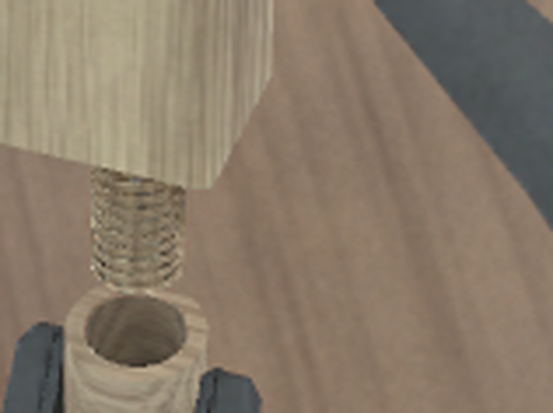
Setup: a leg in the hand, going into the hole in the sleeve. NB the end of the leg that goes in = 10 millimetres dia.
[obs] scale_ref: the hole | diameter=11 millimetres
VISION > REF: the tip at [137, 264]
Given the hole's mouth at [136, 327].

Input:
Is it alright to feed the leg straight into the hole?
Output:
Yes. It's lined up and straight, so slide it straight in.
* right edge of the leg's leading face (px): [182, 265]
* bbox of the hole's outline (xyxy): [85, 292, 187, 365]
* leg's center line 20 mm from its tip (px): [139, 103]
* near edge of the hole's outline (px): [136, 365]

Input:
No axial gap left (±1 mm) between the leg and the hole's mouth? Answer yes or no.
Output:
no
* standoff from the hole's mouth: 8.3 mm
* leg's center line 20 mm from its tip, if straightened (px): [139, 103]
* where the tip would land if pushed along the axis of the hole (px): [136, 327]
